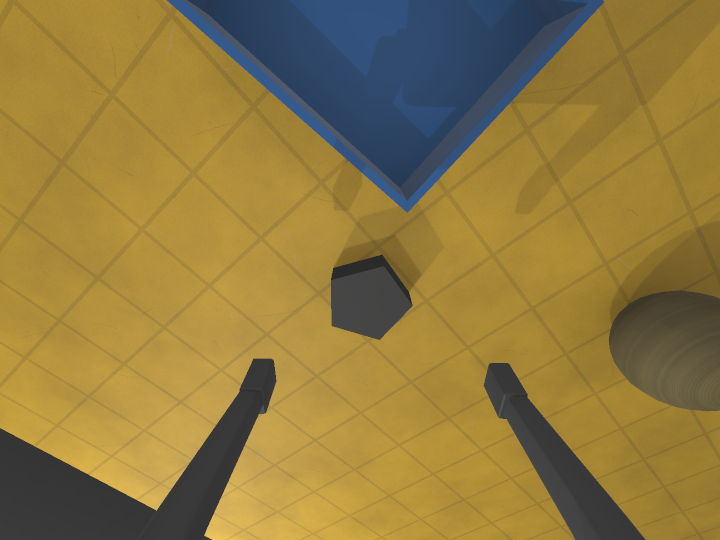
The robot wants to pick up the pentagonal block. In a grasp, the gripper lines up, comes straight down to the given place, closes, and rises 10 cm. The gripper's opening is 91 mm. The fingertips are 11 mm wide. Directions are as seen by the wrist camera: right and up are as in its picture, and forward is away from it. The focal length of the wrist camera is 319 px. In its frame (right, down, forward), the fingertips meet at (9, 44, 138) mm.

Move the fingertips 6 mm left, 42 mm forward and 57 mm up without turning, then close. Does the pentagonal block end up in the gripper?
No.

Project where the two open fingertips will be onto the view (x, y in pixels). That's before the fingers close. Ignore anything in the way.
(284, 245) and (445, 248)

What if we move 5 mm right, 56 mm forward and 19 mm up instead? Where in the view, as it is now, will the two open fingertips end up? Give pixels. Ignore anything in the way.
(307, 309) and (457, 312)

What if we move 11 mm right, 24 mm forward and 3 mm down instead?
(309, 362) and (489, 365)

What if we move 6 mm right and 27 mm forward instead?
(300, 353) and (475, 357)
